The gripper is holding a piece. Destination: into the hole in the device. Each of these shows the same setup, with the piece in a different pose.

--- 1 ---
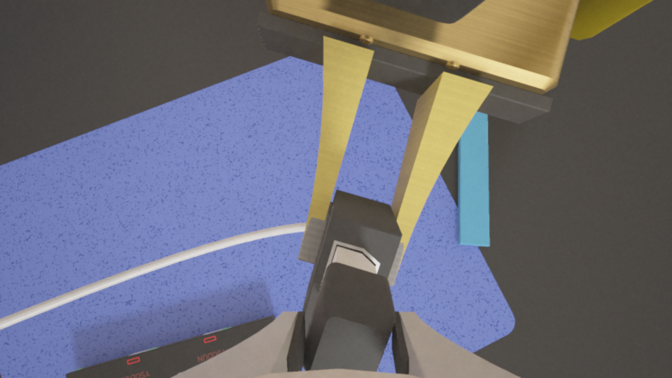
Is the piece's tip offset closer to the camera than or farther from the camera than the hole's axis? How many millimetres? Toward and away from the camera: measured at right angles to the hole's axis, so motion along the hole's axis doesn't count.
0 mm
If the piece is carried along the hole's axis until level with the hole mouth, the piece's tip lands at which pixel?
[348, 277]
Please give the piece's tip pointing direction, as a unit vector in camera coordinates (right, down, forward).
[0.04, -0.22, 0.97]

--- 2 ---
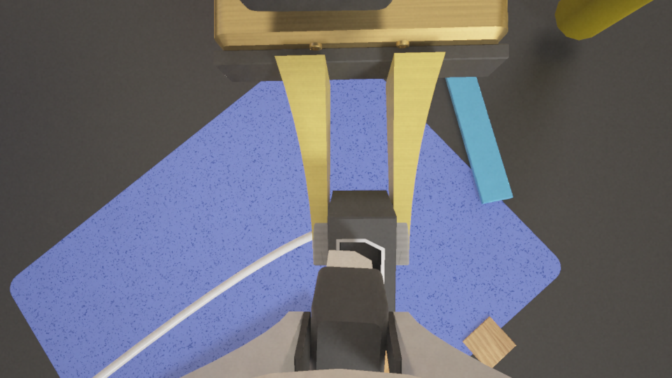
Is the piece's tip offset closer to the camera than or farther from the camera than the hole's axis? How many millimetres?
0 mm
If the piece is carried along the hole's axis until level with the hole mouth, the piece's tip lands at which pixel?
[349, 268]
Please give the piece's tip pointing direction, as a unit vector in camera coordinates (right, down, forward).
[0.04, -0.22, 0.97]

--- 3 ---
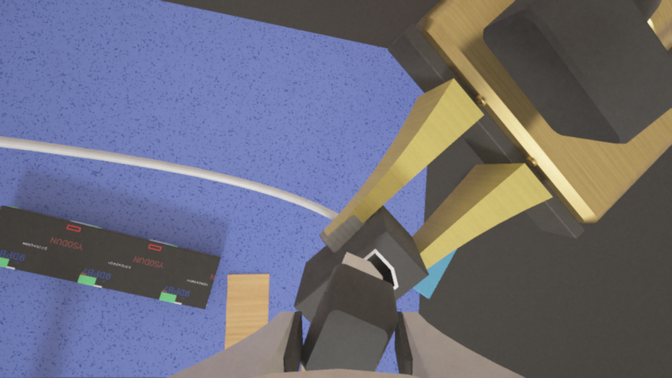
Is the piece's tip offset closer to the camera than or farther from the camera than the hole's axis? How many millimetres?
closer, 6 mm
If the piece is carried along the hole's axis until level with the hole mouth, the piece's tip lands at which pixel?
[354, 269]
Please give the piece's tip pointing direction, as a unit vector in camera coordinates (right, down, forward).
[0.10, -0.13, 0.99]

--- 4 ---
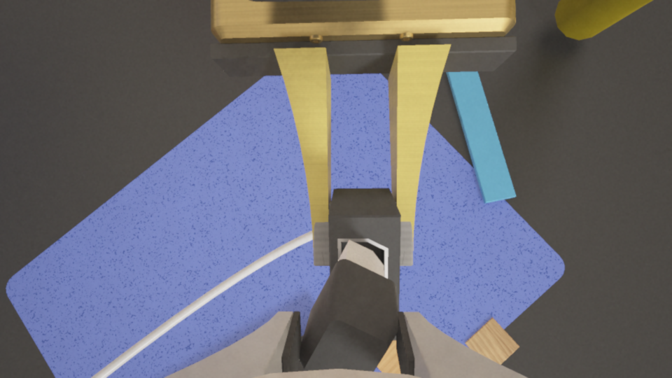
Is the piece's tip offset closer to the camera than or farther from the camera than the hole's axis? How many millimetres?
closer, 1 mm
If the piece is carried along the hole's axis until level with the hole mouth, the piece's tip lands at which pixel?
[355, 268]
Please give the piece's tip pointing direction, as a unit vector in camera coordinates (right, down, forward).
[0.10, -0.29, 0.95]

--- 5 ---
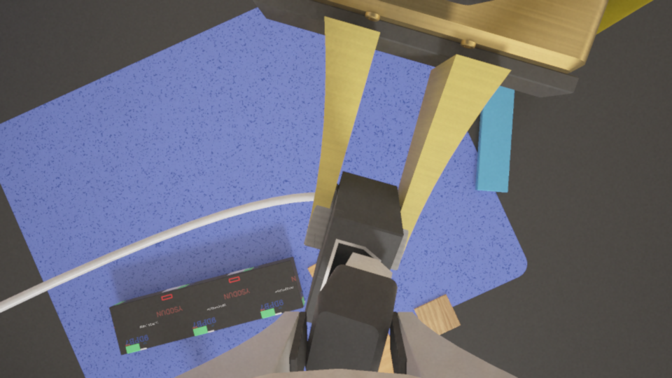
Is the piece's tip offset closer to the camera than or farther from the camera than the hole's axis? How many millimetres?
farther, 1 mm
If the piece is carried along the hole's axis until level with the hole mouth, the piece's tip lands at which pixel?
[367, 275]
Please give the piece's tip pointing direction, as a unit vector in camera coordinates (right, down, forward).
[0.22, -0.15, 0.96]

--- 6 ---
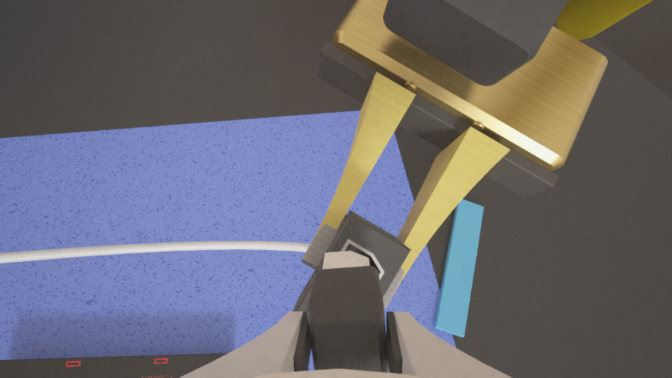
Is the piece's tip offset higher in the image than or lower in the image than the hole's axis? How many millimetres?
higher, 1 mm
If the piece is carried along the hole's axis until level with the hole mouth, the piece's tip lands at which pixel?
[348, 274]
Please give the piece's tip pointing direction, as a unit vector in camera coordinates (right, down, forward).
[0.04, -0.22, 0.97]

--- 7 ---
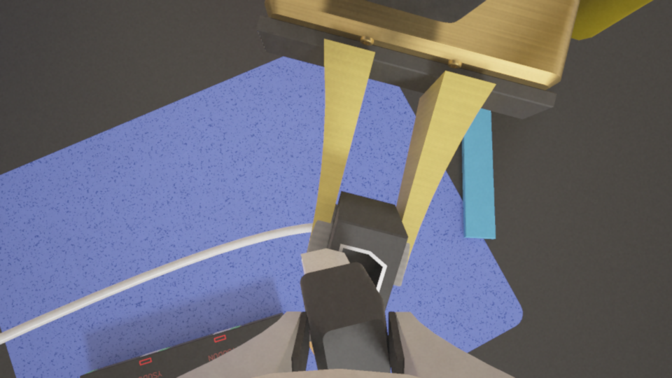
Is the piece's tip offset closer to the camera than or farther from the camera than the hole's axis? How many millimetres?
closer, 2 mm
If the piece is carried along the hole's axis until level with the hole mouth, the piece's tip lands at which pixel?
[326, 273]
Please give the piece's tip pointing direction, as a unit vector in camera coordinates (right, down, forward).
[-0.20, -0.25, 0.95]

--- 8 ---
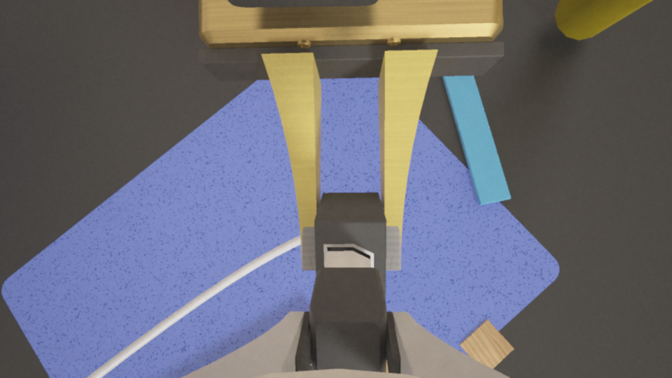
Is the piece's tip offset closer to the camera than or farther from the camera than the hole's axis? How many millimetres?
0 mm
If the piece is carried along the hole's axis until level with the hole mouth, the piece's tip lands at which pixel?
[349, 275]
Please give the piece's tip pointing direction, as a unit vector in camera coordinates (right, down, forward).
[0.04, -0.22, 0.97]
